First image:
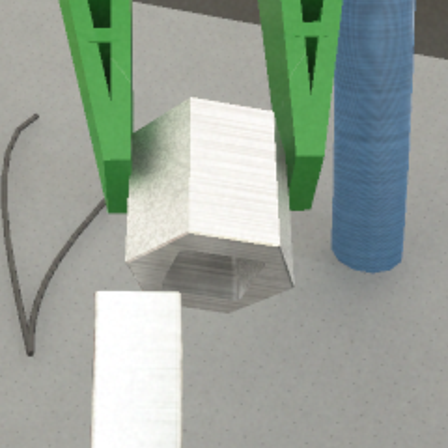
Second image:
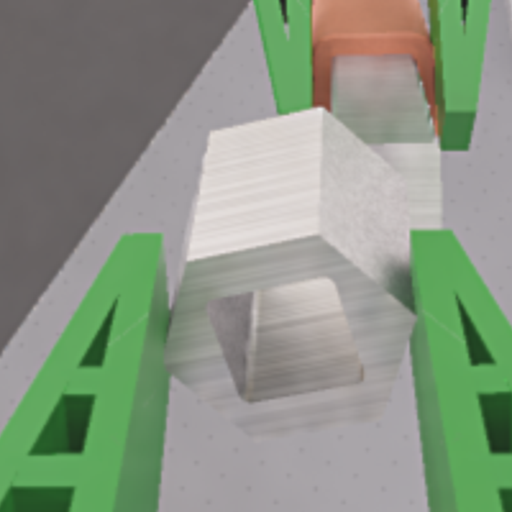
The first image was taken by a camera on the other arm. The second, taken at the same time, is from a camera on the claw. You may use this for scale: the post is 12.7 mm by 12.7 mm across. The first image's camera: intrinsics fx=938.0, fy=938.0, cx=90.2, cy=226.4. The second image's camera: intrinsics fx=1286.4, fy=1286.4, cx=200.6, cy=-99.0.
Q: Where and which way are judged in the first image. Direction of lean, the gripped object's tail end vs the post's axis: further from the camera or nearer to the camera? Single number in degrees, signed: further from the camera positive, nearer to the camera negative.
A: 14

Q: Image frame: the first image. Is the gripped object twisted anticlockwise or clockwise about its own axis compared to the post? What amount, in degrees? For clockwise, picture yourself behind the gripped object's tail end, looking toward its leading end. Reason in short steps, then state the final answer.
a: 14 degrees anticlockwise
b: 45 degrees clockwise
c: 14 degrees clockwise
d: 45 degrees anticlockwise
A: Across its leading end, its midline runs from (130, 264) to (289, 288)
Matched to the post, that would run from (128, 274) to (294, 278)
So it's rolled about 14° anticlockwise
So: a

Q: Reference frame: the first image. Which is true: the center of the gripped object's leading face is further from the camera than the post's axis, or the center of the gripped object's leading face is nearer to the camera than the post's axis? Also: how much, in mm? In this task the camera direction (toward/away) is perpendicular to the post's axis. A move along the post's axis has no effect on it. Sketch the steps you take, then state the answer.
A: The first image: leading end at (210, 276), post at (138, 301)
The second image: leading end at (294, 201), post at (386, 195)
Let g be the gap along the axis, d the offset away from the first image's camera, and s the offset to the right in the first image
s ≈ 10.8 mm
In the first image it looks 4.0 mm out along the axis: 0.97 g - 0.23 d + 0.01 s = 4.0
In the second image it looks -0.4 mm out along the axis: 0.34 g + 0.93 d - 0.11 s = -0.4
Solving: g = 3.9 mm, d = -0.6 mm
So: Nearer, 0.6 mm

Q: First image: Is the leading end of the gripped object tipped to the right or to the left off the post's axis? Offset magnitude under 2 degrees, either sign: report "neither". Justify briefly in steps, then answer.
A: Leading end at (210, 276)
20 mm back along its center line: (210, 167)
If it were straight, that would be at (209, 153)
The difference has a component of 1.8 px to the right
At about 6.31 px/mm, that's 1.8 / 6.31 = 0.3 mm
Its tail end leans asin(0.3 / 20) = 1° that way, so its leading end points to the left
So: neither
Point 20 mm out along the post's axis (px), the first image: (140, 177)
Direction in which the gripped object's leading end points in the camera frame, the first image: [-0.06, 0.85, -0.52]
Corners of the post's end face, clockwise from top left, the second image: (331, 144), (440, 143), (442, 247), (334, 247)
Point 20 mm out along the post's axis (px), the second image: (395, 264)
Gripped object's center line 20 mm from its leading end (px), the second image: (287, 314)
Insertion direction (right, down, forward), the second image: [0.10, -0.13, 0.99]
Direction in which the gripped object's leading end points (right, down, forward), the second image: [0.10, -0.36, 0.93]
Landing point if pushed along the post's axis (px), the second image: (295, 190)
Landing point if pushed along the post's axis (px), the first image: (211, 301)
